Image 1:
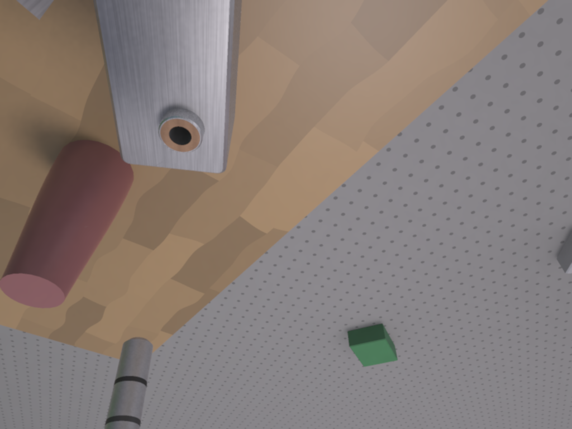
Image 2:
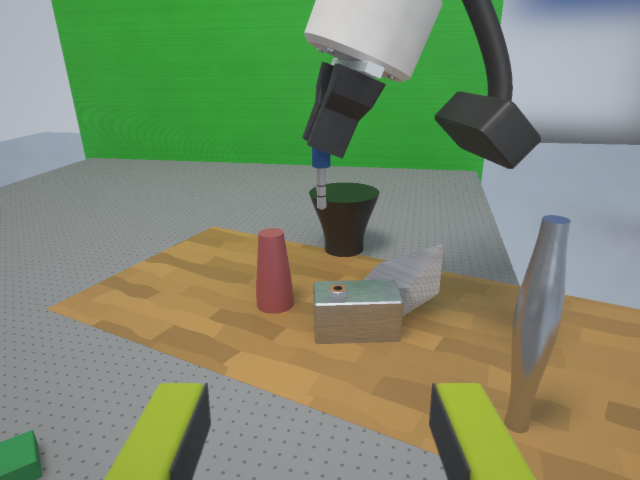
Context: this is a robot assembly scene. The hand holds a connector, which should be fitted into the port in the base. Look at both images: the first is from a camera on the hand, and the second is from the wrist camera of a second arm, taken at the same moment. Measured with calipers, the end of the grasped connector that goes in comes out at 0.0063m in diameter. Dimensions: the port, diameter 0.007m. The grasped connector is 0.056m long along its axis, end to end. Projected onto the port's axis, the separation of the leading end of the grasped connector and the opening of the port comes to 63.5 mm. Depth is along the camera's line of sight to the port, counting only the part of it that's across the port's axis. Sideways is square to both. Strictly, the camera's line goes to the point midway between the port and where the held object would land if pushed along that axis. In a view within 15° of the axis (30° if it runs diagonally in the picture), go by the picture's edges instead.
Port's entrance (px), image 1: (180,135)
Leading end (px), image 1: (138,342)
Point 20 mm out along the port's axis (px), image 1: (167,176)
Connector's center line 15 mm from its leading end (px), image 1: (125,413)
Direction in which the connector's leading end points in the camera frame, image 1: [-0.08, -0.70, 0.71]
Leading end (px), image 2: (321,208)
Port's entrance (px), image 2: (337,288)
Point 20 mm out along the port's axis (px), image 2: (337,263)
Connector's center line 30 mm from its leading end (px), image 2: (321,165)
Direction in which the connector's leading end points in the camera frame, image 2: [0.01, 0.89, 0.45]
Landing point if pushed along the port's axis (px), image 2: (323,290)
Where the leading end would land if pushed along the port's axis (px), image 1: (187,164)

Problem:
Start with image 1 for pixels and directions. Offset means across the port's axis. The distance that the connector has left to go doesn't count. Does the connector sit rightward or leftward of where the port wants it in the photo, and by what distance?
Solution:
Rightward, 5 mm

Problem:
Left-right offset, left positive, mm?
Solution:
-5 mm

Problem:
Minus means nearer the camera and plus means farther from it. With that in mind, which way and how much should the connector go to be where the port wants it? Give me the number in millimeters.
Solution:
-10 mm

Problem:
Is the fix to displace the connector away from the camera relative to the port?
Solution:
No

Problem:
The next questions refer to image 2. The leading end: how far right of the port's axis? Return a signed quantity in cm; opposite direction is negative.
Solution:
-1.1

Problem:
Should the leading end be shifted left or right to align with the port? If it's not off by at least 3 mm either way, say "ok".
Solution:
Right

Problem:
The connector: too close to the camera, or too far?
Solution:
Too close

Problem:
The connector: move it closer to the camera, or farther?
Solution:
Farther

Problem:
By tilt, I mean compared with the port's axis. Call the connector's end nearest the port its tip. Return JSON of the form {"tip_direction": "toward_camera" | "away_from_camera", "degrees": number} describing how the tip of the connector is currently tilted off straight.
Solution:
{"tip_direction": "away_from_camera", "degrees": 4}
